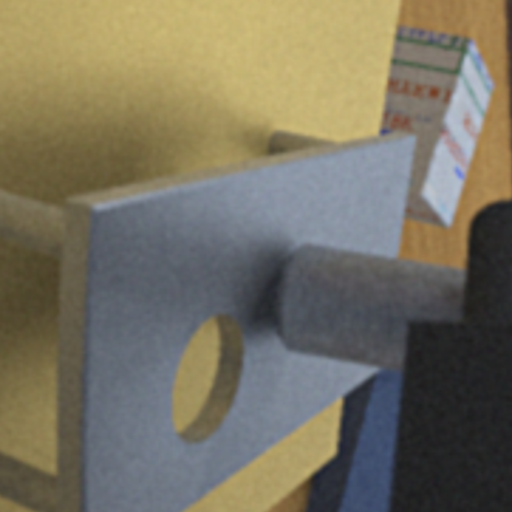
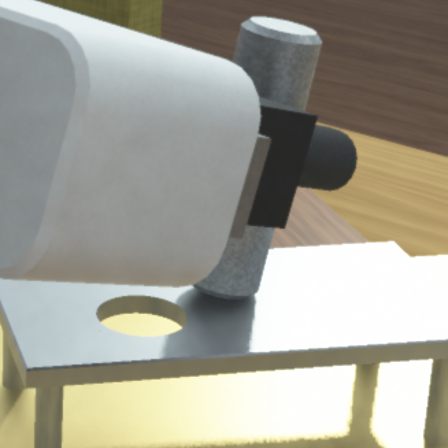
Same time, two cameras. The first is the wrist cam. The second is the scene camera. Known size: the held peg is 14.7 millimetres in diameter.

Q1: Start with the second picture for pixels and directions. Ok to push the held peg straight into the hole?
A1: No. Swing the held peg's tail end 9 degrees left and 5 degrees toward the camera, pivoting on its tip. Shift the held peg 14 mm left and 12 mm toward the camera. Then push it straight in.
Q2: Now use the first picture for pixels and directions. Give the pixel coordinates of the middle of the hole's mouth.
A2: (209, 379)
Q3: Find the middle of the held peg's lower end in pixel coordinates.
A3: (289, 295)
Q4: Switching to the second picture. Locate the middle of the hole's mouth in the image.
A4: (141, 315)
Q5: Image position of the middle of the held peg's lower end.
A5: (219, 286)
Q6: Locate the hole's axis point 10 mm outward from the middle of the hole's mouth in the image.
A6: (144, 265)
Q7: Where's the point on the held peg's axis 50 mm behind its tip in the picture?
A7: (281, 33)
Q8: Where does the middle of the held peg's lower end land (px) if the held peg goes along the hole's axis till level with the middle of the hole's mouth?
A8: (218, 292)
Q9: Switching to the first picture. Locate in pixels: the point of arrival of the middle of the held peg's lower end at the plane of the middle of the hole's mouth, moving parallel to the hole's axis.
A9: (281, 293)
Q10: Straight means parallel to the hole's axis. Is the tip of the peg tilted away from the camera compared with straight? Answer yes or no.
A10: no
